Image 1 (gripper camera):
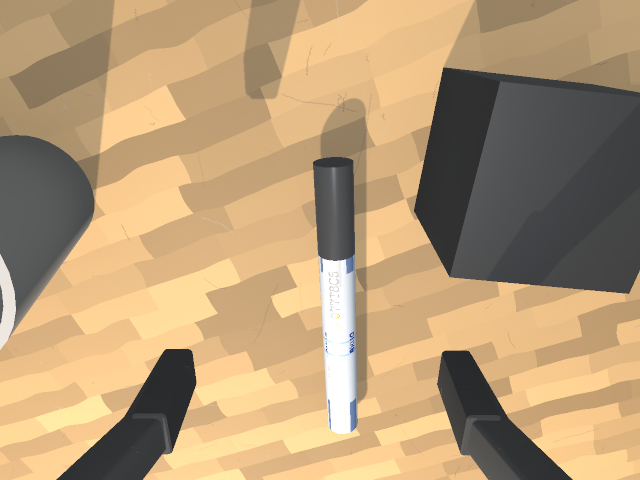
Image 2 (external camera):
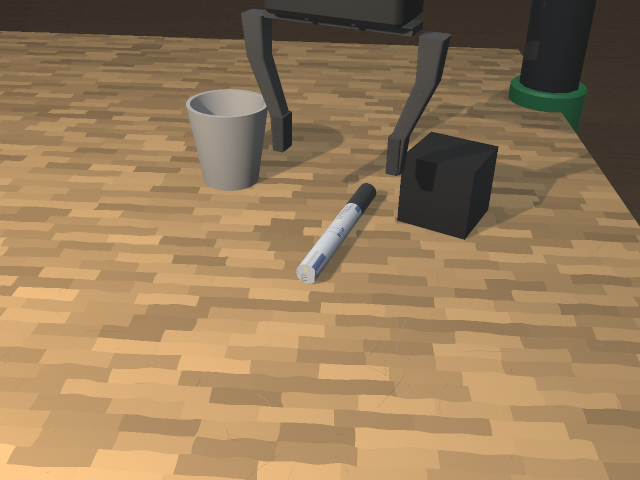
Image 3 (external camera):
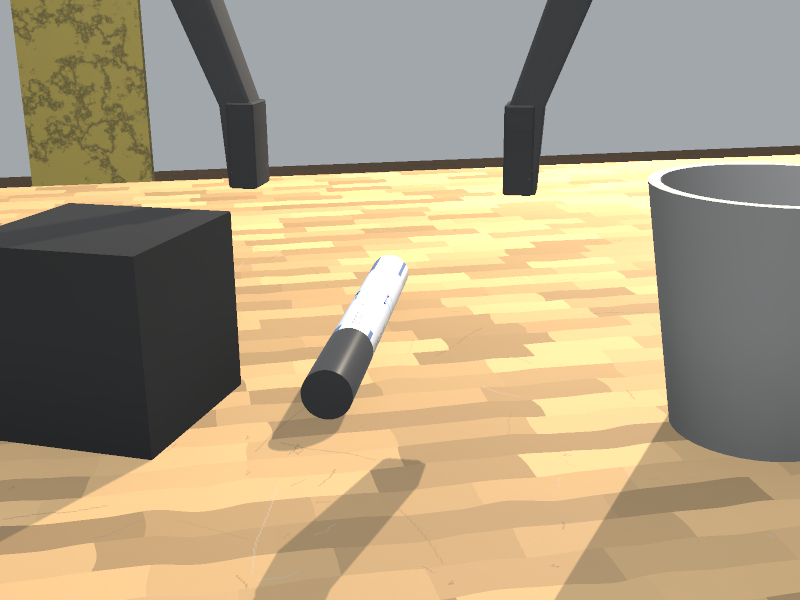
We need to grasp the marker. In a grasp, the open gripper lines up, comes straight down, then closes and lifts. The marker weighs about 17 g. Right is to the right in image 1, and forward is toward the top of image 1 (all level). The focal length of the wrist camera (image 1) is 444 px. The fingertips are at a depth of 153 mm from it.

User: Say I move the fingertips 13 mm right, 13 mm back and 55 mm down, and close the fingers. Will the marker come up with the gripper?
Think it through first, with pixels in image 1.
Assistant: Open fingertips: (255, 308) and (433, 309)
Their height above the table: 6 mm
Way in: clear.
The fingers overlap it by 11 mm from their tips.
Width at the pads: 16 mm
Once gripped, the pads press on it head-on.
Weight: about 17 g
Center of mass: (338, 309), 2 mm horizontally from the middle of where it's gripped
The pads can hold that.
Answer: Yes
